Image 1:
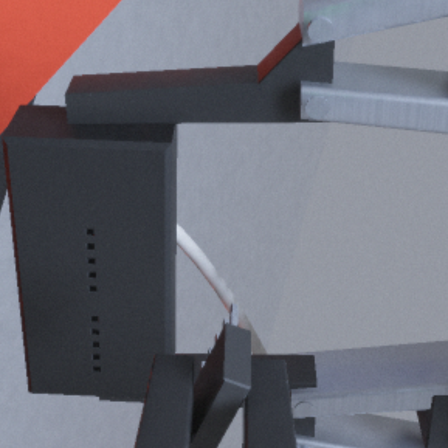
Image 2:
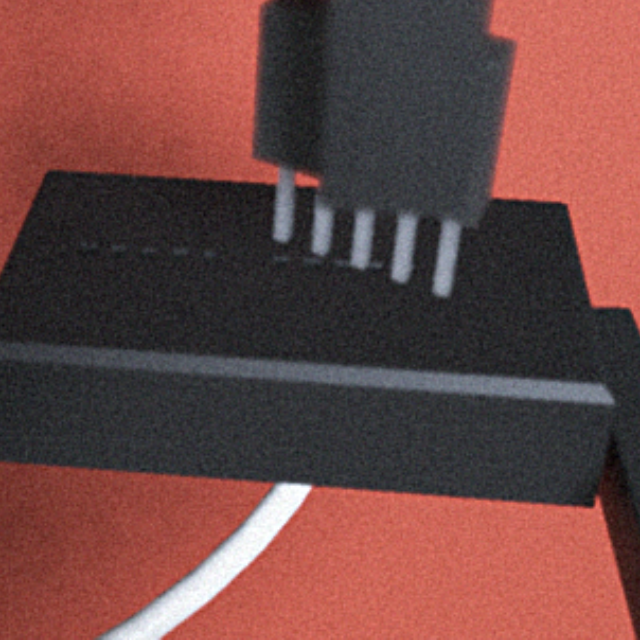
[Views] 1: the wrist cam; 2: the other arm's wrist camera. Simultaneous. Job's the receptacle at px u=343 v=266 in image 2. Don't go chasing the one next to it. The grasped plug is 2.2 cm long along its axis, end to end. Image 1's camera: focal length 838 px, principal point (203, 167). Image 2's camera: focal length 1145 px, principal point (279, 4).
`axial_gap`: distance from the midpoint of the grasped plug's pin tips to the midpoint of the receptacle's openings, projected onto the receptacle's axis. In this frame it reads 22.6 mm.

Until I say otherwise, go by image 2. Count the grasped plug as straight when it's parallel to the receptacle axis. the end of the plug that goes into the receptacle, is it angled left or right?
left
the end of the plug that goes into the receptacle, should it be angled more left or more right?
right
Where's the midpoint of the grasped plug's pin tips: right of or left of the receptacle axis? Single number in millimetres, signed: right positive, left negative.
2
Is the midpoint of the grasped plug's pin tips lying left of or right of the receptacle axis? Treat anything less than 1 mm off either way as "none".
right
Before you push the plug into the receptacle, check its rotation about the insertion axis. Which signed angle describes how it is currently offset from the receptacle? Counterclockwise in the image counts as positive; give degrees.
-20.5°
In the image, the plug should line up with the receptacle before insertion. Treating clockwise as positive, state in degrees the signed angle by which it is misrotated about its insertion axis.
+20.5°
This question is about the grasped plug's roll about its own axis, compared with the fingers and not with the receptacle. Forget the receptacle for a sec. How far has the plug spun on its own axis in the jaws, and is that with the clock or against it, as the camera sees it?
20.5 degrees with the clock
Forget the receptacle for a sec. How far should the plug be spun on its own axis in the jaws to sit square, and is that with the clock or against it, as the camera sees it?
20.5 degrees against the clock
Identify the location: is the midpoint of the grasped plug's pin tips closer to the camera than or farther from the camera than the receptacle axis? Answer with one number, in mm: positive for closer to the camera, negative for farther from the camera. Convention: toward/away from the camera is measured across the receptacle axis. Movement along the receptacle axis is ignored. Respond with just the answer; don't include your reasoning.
27
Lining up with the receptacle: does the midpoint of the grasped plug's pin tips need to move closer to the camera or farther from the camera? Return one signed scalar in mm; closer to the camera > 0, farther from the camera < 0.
-27
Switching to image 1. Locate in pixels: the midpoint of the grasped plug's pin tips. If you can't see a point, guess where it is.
(218, 335)
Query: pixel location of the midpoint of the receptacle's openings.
(90, 261)
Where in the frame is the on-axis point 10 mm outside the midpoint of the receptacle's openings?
(82, 291)
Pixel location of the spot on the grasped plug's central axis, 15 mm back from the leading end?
(215, 393)
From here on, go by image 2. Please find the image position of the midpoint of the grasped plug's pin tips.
(360, 262)
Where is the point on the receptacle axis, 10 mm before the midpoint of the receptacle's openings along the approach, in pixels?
(347, 193)
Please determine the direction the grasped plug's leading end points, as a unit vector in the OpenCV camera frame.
[-0.05, 0.89, 0.45]
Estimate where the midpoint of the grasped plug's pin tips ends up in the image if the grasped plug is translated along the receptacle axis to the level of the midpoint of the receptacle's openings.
(347, 459)
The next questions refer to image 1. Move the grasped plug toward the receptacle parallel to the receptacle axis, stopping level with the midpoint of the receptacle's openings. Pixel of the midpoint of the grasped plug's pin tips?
(222, 262)
